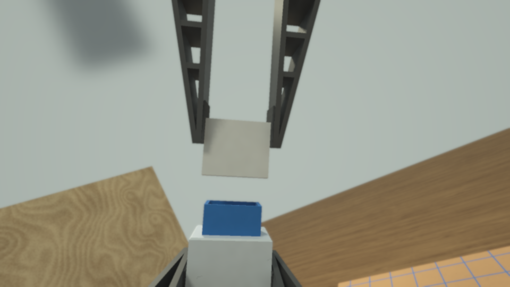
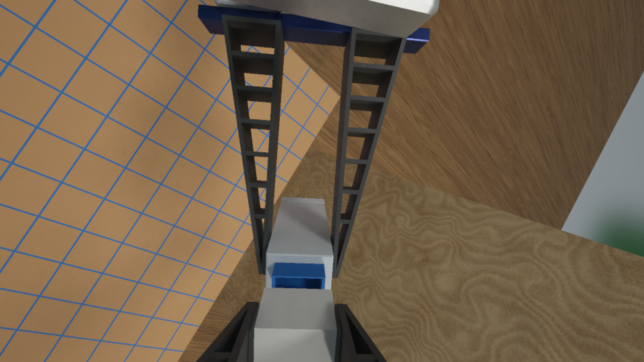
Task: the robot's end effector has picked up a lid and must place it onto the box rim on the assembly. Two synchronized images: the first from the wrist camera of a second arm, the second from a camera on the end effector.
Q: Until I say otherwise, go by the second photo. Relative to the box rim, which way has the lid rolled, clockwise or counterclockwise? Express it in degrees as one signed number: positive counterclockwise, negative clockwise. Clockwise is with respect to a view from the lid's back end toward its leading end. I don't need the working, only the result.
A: 0.0

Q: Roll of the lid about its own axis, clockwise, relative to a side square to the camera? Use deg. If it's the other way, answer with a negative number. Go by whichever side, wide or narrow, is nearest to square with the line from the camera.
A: -0.3

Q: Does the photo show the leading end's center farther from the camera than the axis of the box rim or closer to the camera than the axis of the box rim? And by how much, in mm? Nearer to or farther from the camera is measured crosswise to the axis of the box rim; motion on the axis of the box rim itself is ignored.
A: 0.0 mm
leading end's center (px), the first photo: [234, 176]
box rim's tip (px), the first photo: [233, 203]
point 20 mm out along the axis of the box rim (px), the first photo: [236, 152]
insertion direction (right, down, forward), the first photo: [-0.05, 0.99, -0.11]
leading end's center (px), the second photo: [297, 305]
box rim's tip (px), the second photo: [298, 289]
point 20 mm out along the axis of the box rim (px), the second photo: [296, 323]
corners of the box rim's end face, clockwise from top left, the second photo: [271, 275], [325, 277], [323, 302], [271, 300]
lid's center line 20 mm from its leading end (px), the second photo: [295, 346]
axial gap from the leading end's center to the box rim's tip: 10.4 mm
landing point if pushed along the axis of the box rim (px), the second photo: [298, 289]
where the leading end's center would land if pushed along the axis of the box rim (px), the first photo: [233, 203]
